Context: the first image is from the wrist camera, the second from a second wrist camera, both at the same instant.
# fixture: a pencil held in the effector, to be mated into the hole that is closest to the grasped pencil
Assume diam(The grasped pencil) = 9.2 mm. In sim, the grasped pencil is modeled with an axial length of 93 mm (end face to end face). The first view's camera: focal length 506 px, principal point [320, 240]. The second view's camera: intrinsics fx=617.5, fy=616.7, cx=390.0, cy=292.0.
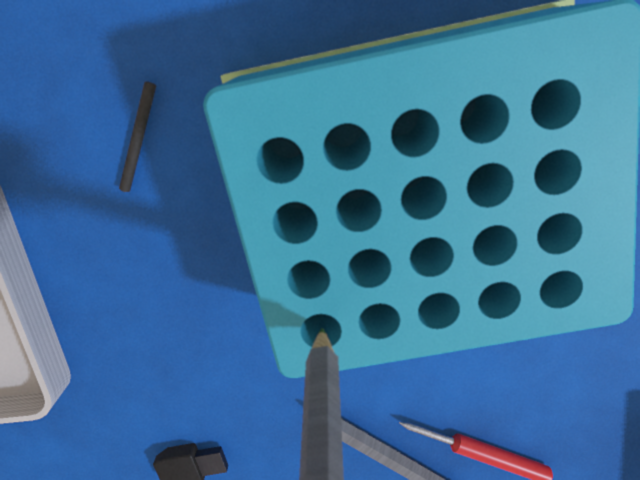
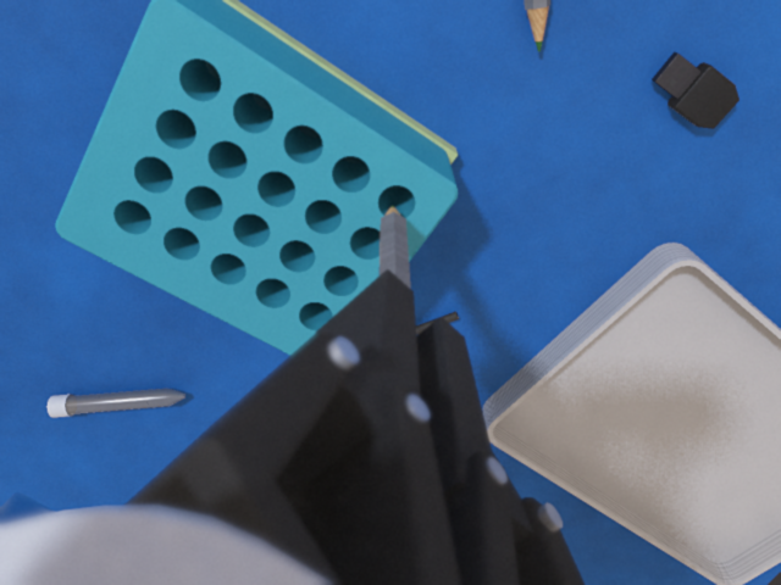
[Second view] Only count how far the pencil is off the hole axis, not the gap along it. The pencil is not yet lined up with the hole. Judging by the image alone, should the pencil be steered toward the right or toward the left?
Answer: Toward the right
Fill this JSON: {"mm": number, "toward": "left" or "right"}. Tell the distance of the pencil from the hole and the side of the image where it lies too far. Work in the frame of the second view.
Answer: {"mm": 1, "toward": "left"}
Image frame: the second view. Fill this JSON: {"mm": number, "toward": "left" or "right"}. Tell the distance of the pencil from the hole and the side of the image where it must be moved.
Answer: {"mm": 1, "toward": "right"}
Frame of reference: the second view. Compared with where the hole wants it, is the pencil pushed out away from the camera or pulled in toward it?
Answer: Pushed out
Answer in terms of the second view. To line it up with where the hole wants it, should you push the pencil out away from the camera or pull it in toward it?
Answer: Pull in
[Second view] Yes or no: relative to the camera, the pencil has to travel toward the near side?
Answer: Yes
